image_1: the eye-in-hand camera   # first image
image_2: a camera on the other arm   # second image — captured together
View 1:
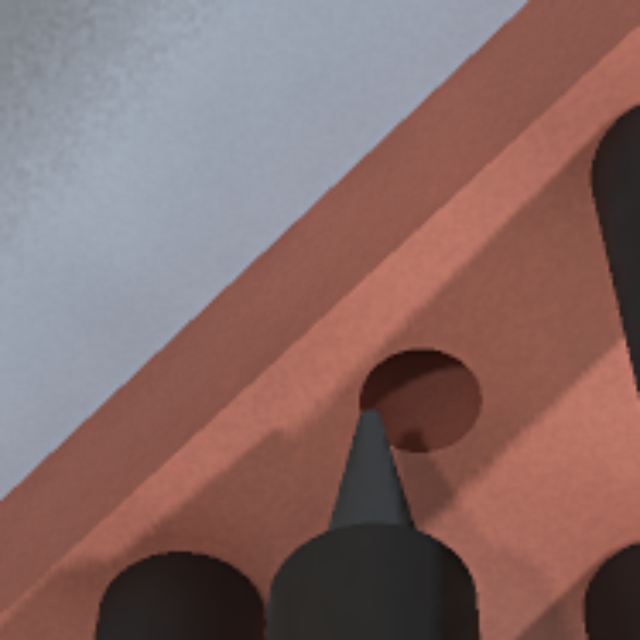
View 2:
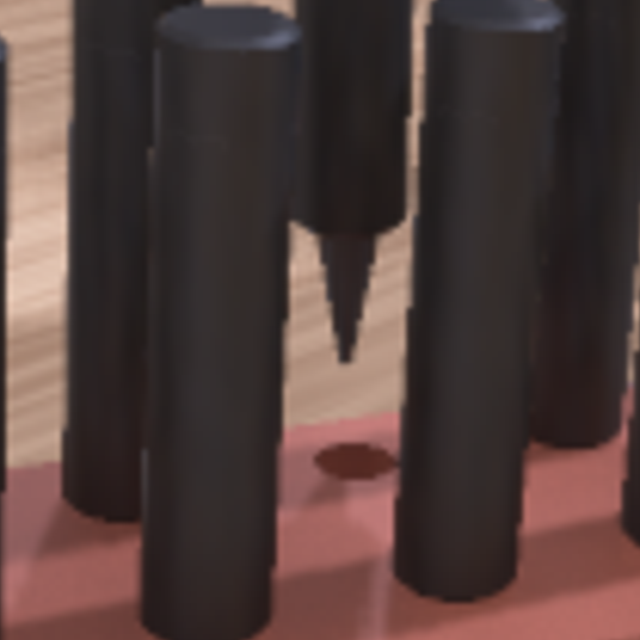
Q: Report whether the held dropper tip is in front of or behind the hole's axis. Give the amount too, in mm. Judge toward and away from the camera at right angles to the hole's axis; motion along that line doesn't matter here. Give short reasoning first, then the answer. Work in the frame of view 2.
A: View 2: leading end at (345, 361), hole at (355, 461)
View 1: leading end at (369, 418), hole at (420, 401)
Let g be the gap along the axis, d the offset away from view 2's camera, and s the offset to the right in view 2
s ≈ -2.2 mm
In view 2 it looks 13.4 mm out along the axis: 0.89 g + 0.45 d = 13.4
In view 1 it looks 1.2 mm out along the axis: 0.54 g - 0.8 d - 0.28 s = 1.2
Solving: g = 11.5 mm, d = 7.0 mm
So: 7.0 mm behind

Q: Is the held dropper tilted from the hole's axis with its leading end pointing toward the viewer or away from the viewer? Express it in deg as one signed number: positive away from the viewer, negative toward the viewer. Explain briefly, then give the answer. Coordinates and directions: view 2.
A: If it were straight, the held dropper would be seen about 65° from end-on
It's seen about 61° from end-on
Its back end leans 65 - 61 = 4° toward the viewer, so its leading end points away from the viewer
So: 4

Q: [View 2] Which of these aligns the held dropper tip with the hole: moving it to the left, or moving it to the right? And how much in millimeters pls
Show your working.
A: Leading end at (345, 361), hole at (355, 461)
Gap along the axis ≈ 11.5 mm
Pushed straight in, it lands at (341, 437)
Its miss has a component of 15.9 px to the left
Scale that way ≈ 7.33 px/mm
Offset = 15.9 / 7.33 = 2.2 mm
So: 2.2 mm right

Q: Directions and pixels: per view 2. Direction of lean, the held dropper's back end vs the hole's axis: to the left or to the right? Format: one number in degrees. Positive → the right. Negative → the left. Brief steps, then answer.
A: Leading end at (345, 361)
50 mm back along its center line: (352, 21)
If it were straight, that would be at (365, 12)
The difference has a component of 12.5 px to the left
At about 7.73 px/mm, that's 12.5 / 7.73 = 1.6 mm
Its back end leans asin(1.6 / 50) = 2° that way, so its leading end points to the right
So: -2

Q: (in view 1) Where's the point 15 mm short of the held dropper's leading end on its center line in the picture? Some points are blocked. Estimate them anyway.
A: (371, 535)

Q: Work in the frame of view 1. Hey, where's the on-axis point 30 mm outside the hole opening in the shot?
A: (432, 608)

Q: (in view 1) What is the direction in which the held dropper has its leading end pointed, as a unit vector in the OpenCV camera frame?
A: [-0.03, -0.47, 0.88]

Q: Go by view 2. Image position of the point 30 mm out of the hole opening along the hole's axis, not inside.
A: (367, 256)

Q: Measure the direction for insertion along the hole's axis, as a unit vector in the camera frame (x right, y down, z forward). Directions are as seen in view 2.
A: [-0.08, 0.95, 0.30]

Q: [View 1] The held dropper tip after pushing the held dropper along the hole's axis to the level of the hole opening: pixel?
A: (368, 348)

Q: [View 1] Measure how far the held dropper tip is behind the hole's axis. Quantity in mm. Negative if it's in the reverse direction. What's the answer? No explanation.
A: -5.8

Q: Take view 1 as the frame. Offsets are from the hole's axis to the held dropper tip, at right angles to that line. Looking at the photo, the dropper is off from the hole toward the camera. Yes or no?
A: Yes
